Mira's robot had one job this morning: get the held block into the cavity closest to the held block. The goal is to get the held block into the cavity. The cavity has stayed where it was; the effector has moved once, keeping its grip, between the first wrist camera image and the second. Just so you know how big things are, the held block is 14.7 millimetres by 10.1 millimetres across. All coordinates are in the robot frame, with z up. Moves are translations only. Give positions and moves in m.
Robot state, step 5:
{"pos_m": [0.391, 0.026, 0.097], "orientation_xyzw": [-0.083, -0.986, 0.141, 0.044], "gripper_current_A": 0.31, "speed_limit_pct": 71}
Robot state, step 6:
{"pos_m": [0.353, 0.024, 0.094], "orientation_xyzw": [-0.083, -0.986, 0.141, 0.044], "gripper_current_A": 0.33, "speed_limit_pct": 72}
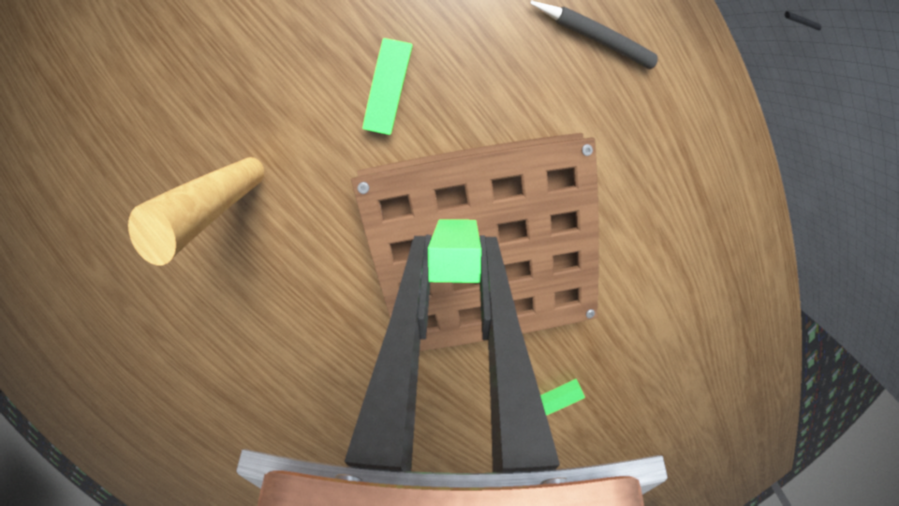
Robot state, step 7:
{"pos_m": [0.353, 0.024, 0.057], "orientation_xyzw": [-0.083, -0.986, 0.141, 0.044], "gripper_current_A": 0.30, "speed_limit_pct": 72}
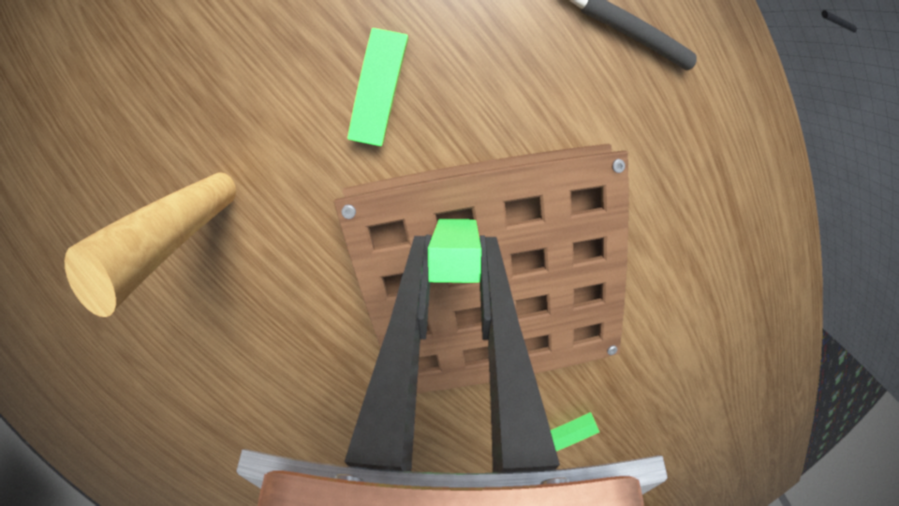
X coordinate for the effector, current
0.353 m

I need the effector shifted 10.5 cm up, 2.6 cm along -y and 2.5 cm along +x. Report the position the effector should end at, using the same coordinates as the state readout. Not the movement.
[0.378, -0.002, 0.162]
